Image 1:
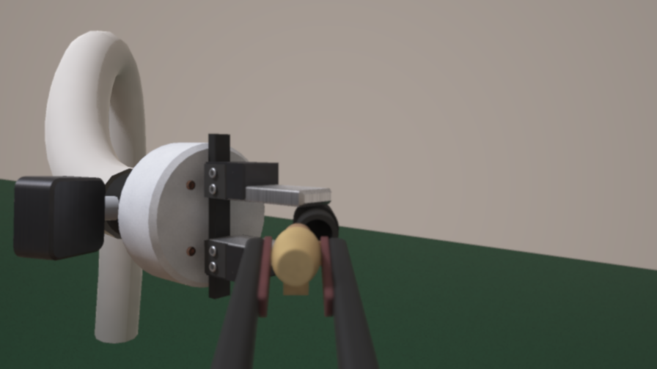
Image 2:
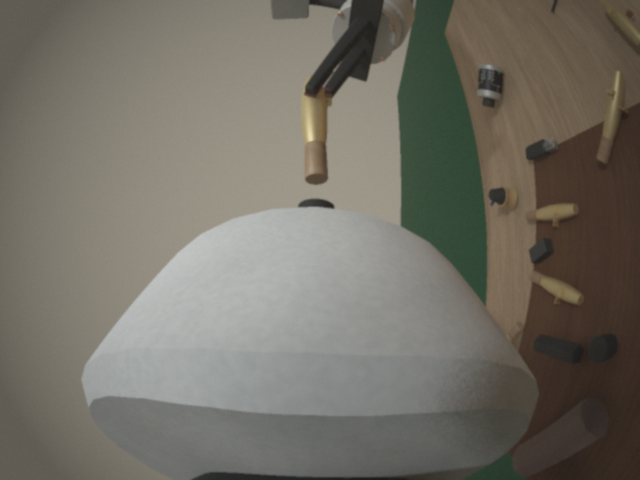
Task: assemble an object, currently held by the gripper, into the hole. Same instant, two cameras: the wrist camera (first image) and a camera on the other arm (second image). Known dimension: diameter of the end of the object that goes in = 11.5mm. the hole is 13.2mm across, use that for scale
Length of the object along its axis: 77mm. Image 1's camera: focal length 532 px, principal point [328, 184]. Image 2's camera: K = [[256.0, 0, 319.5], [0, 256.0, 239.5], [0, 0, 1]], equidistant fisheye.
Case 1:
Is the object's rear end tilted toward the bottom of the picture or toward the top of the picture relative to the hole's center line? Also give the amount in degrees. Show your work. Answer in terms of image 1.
Tip at [297, 237]
50 mm back along its center line: [296, 254]
If it were straight, that would be at [297, 264]
The difference has a component of 10.5 px toward the top of the picture
At about 3.23 px/mm, that's 10.5 / 3.23 = 3.3 mm
Its rear end leans asin(3.3 / 50) = 4° that way, so its tip points toward the bottom of the picture
=> 4° up
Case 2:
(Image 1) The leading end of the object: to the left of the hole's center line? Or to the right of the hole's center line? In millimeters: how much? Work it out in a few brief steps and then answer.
Tip at [297, 237], hole at [317, 234]
Gap along the axis ≈ 10.7 mm
Pushed straight in, it lands at [297, 233]
Its miss has a component of 19.3 px to the left
Scale that way ≈ 2.38 px/mm
Offset = 19.3 / 2.38 = 8.1 mm
=> 8.1 mm left
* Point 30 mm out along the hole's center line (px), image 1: [320, 247]
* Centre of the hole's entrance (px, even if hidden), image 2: [316, 206]
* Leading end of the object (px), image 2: [316, 179]
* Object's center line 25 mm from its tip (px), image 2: [315, 139]
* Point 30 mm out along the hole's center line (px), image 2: [318, 156]
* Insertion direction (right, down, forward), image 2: [-0.03, 0.95, -0.30]
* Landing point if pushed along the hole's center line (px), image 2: [315, 199]
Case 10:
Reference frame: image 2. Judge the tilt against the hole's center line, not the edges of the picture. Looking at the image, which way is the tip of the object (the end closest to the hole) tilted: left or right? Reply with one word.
right
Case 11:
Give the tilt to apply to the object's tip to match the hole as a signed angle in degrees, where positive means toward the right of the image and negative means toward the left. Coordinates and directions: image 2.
-4°
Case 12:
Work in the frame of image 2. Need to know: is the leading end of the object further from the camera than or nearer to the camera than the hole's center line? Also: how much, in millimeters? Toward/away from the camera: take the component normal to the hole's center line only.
8.1 mm nearer
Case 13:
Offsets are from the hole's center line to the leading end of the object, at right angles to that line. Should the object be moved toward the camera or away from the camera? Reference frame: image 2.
away from the camera
